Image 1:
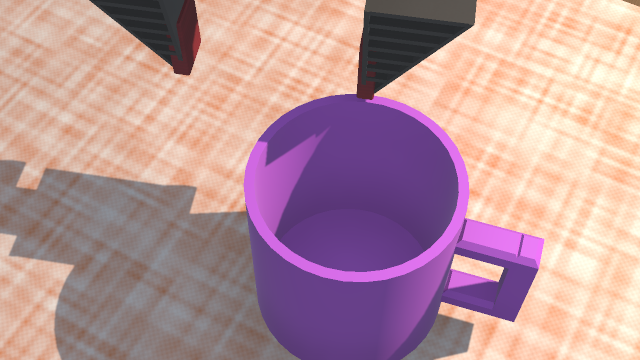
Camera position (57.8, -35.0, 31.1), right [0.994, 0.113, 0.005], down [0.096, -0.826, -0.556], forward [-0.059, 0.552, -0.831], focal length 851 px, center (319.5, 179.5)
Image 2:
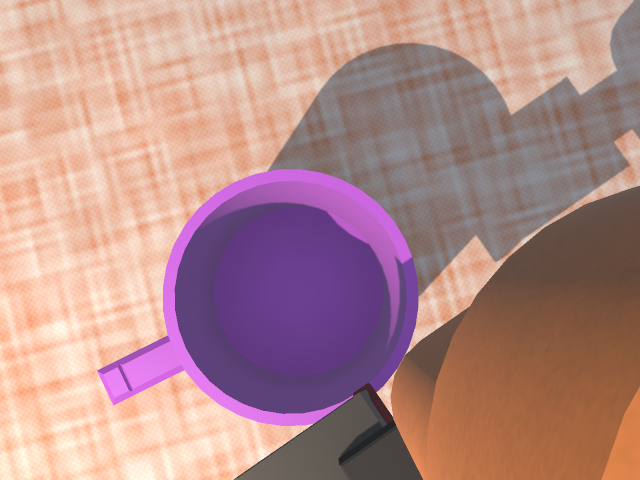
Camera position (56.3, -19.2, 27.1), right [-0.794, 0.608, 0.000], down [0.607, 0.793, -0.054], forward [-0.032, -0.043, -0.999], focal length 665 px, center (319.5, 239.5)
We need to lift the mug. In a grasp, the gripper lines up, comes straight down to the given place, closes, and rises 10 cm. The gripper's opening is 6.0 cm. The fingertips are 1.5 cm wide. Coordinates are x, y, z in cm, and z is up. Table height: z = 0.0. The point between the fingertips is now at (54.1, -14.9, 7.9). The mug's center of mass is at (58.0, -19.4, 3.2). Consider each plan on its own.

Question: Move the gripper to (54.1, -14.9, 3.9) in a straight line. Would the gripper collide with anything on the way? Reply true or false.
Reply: true

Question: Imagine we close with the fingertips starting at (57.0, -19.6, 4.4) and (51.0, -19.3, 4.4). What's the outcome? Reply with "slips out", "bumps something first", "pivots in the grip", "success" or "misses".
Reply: success

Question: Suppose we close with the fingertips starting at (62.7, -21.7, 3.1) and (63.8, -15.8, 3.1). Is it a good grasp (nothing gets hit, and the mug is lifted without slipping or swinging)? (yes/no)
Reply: yes

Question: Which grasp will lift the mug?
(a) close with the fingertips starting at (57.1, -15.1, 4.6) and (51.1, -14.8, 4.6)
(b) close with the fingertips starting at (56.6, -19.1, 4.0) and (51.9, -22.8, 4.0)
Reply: (b)

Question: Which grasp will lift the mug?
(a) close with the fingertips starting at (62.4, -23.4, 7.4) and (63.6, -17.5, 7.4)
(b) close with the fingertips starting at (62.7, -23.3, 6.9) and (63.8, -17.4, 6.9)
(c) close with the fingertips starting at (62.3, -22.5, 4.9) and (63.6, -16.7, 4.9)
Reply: (c)

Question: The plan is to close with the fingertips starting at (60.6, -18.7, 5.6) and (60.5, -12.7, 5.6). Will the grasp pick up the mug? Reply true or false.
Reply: false

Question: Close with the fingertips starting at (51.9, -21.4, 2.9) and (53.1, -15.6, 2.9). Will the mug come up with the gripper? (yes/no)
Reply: no

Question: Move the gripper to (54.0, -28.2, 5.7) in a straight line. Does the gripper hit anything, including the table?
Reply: Yes.
